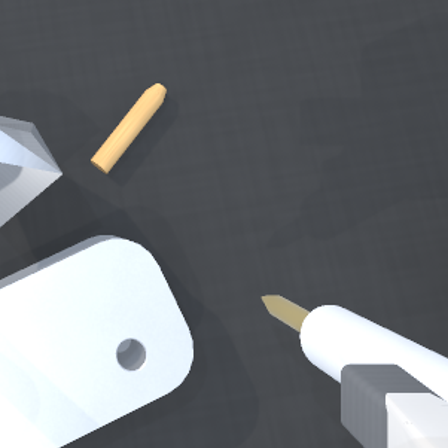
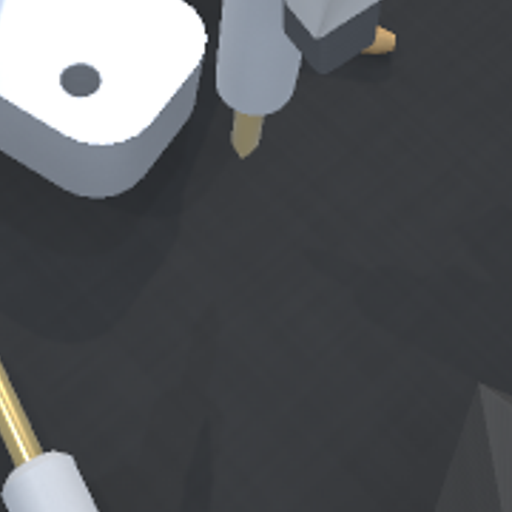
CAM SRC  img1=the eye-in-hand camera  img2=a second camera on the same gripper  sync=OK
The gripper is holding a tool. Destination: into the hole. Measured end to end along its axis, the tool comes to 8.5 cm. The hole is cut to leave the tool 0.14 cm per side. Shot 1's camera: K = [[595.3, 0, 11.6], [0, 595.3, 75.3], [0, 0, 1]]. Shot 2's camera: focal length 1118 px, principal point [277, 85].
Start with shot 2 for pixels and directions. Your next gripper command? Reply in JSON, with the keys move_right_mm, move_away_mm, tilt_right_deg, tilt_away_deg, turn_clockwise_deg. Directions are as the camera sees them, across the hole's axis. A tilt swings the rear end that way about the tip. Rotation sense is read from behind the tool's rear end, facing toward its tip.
{"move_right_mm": -34.2, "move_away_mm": 16.3, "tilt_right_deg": 4, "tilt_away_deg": 6, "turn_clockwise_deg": 0}
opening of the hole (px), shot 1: [131, 355]
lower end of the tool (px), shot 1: [262, 297]
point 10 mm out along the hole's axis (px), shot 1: [139, 364]
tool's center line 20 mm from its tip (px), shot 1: [302, 320]
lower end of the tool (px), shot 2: [242, 156]
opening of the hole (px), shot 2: [80, 79]
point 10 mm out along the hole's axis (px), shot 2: [81, 52]
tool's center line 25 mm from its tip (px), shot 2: [252, 98]
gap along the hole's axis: 6.2 mm
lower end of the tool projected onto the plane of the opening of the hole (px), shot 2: [238, 172]
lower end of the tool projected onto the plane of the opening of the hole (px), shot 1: [253, 294]
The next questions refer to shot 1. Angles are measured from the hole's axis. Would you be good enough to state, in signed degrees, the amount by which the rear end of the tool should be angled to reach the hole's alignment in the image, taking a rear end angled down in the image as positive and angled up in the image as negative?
-6.6°
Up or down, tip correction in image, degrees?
Down 6.6°
